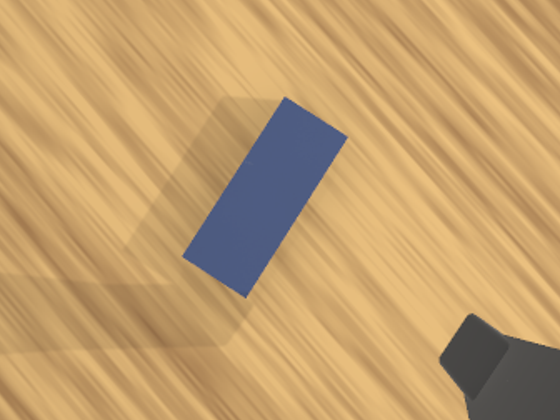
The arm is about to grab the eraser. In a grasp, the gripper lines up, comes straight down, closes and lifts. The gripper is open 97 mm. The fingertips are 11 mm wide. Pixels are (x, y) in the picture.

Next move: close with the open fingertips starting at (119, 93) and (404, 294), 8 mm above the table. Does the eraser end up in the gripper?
Yes.
